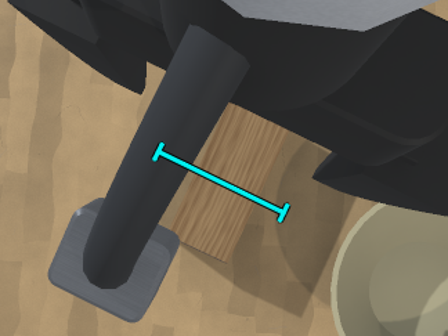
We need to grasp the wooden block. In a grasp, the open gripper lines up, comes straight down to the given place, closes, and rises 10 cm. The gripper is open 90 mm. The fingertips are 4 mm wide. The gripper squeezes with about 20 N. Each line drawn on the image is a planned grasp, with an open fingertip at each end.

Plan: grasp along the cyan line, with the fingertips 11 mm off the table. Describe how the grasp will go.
It's held firmly, and lifts cleanly.
